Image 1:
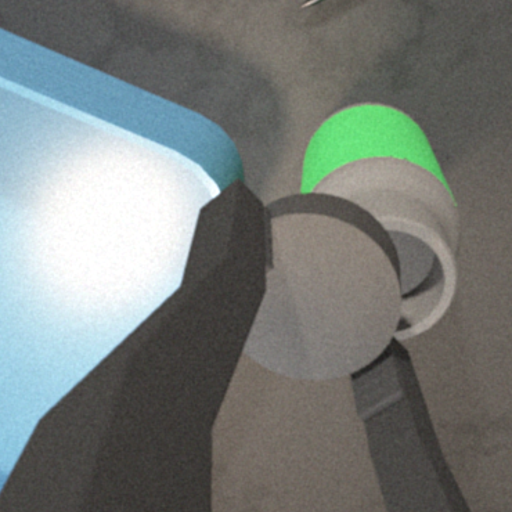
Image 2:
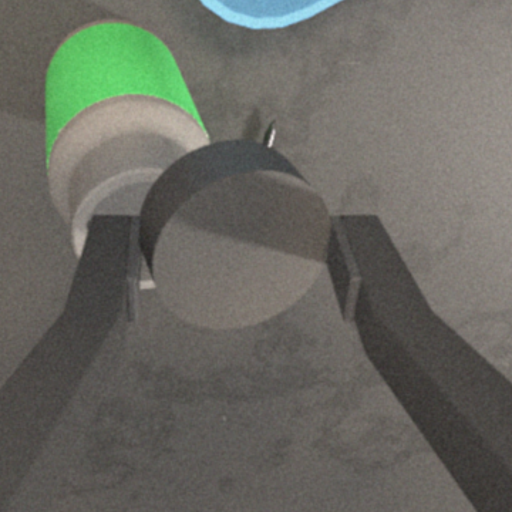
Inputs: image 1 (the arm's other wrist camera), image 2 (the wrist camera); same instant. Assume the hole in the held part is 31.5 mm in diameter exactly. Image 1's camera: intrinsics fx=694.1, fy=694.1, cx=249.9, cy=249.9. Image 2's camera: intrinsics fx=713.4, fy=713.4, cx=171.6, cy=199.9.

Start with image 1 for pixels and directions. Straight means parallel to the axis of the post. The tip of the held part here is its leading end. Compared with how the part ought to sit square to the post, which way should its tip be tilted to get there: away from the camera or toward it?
Toward it
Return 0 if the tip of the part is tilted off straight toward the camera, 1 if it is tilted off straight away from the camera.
1
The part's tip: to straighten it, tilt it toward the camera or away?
Toward, by 4°.
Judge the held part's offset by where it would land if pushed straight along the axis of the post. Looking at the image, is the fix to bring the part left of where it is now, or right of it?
The fix is to bring it right.
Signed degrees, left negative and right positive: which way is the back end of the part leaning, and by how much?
-5°
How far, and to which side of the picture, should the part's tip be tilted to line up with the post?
5° to the left
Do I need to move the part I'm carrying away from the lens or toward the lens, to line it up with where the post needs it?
I need to move it away from the lens.
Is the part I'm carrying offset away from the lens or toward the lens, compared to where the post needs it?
It's offset toward the lens.
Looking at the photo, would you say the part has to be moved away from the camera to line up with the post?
Yes
